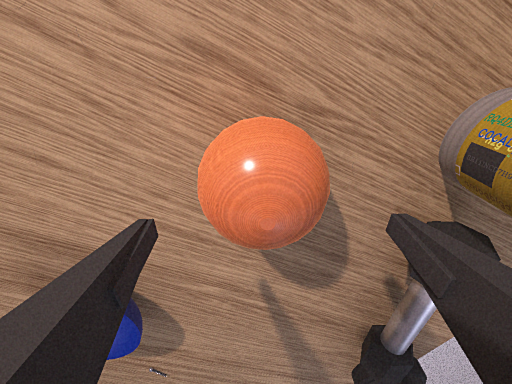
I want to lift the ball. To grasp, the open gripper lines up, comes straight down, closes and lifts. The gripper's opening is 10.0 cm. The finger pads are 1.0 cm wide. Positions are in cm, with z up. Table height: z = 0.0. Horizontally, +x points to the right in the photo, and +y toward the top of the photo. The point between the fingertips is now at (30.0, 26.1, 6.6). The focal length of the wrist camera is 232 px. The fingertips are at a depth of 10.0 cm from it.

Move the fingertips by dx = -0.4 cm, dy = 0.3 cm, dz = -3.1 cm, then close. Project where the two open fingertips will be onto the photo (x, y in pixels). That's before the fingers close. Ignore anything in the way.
(167, 185) and (352, 181)

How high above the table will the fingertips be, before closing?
3.5 cm

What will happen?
It's held firmly, and lifts cleanly.

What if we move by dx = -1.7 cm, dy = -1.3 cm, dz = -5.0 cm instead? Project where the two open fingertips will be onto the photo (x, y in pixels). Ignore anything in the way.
(161, 194) and (316, 191)

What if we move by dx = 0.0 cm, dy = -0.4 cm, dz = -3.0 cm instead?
(177, 197) and (357, 194)

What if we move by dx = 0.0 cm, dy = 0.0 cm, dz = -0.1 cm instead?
(157, 226) and (386, 220)

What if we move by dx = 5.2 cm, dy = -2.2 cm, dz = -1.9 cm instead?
(271, 235) and (449, 231)

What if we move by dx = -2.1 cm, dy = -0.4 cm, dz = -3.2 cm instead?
(140, 196) and (319, 193)

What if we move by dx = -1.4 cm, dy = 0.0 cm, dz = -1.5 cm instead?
(138, 207) and (344, 203)

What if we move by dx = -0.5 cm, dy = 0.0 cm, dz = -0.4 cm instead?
(148, 221) and (371, 216)

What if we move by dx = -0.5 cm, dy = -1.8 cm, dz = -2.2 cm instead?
(167, 227) and (348, 222)
